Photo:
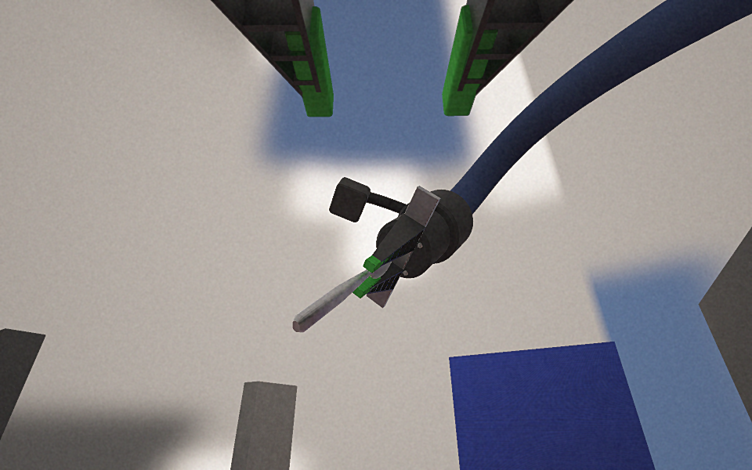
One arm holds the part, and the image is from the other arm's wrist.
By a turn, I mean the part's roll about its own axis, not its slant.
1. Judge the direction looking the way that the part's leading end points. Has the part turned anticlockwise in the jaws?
No

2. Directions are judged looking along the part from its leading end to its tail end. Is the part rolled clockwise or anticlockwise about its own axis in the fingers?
Anticlockwise
